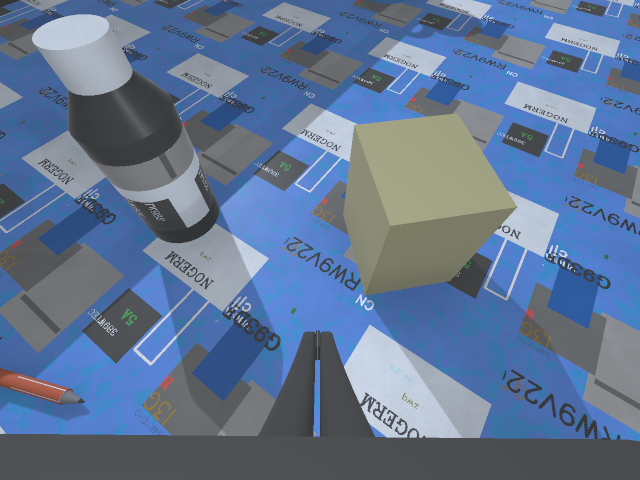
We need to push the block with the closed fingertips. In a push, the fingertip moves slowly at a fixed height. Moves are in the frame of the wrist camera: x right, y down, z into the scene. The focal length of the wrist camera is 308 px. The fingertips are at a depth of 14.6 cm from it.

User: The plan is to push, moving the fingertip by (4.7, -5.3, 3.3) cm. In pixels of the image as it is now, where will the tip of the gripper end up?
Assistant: (399, 226)

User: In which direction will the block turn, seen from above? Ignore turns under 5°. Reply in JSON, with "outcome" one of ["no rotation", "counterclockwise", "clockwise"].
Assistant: {"outcome": "counterclockwise"}

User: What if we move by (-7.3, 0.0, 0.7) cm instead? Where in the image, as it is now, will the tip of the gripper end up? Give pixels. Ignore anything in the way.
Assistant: (171, 332)

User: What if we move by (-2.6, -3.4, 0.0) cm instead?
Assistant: (262, 264)
